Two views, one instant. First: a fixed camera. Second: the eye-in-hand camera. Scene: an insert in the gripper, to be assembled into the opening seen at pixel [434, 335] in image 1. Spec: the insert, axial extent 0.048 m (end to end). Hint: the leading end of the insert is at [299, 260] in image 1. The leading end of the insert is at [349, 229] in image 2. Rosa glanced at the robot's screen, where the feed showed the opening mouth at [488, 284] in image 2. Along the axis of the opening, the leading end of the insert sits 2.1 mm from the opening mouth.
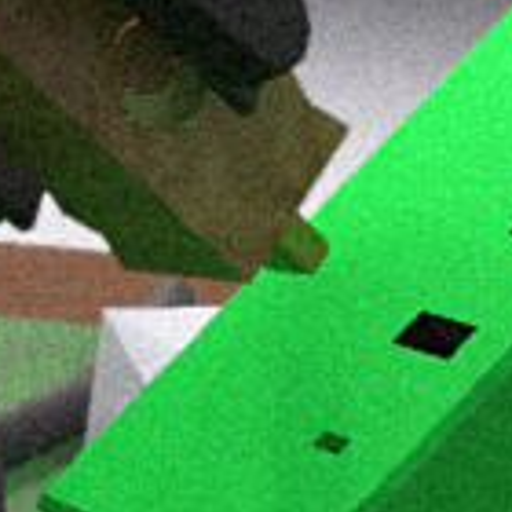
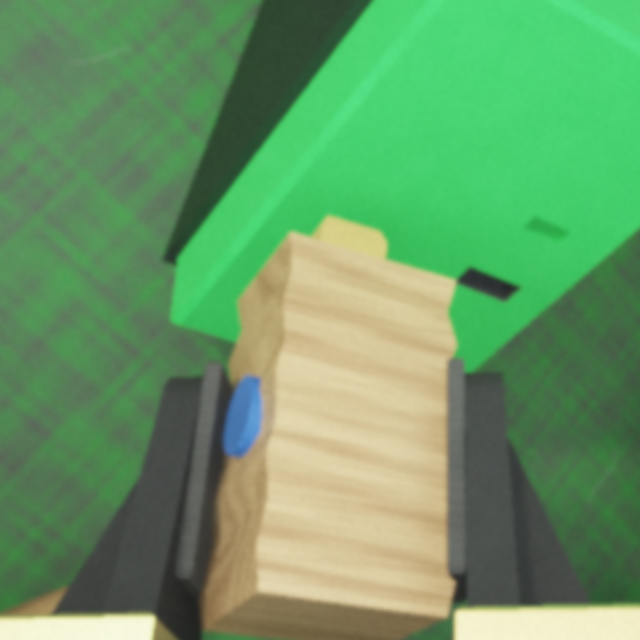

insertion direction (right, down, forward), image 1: [0.58, 0.64, 0.51]
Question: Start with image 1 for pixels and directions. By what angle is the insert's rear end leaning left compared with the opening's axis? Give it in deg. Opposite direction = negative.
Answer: +8
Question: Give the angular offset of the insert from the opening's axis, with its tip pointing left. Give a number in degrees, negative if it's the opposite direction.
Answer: -8
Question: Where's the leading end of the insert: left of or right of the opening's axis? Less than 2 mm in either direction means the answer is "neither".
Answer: left
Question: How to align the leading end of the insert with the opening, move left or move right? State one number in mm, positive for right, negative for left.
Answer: +5.6
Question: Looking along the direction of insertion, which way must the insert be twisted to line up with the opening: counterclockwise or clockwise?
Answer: clockwise
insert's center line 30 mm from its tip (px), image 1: [80, 55]
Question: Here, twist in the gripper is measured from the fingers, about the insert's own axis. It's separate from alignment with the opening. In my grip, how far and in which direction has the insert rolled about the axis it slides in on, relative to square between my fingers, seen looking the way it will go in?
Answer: 31° clockwise
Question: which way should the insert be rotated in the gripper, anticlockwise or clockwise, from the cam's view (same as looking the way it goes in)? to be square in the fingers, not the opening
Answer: anticlockwise
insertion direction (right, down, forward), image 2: [-0.10, -0.73, 0.68]
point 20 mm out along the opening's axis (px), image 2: [505, 406]
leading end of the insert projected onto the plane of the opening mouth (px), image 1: [312, 277]
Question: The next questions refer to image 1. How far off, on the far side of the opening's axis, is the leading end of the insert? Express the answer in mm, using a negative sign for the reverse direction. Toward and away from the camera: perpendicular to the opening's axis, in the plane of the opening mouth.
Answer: +23.5
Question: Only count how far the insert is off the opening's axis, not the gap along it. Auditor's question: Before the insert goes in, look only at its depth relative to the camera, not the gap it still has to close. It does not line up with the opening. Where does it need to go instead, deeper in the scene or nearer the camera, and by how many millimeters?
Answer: Nearer the camera, 23.5 mm
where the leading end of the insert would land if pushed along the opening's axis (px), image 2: [349, 217]
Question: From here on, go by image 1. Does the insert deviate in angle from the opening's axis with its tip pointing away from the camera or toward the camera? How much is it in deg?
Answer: away, 3 degrees
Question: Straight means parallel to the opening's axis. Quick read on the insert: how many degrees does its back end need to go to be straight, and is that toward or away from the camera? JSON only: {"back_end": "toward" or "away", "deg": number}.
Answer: {"back_end": "away", "deg": 3}
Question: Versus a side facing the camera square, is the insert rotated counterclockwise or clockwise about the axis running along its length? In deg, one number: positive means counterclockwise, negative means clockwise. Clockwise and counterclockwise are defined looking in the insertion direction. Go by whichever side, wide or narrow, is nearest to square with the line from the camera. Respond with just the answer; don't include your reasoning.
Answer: +20
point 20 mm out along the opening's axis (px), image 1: [309, 166]
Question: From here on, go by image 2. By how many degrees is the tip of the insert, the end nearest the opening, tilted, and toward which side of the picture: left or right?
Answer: 5° to the right
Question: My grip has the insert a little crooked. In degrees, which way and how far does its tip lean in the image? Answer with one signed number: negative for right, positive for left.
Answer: -5°
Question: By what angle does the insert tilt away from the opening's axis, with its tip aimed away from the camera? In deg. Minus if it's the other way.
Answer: -7
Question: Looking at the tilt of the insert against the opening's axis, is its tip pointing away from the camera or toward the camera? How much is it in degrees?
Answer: toward, 7 degrees
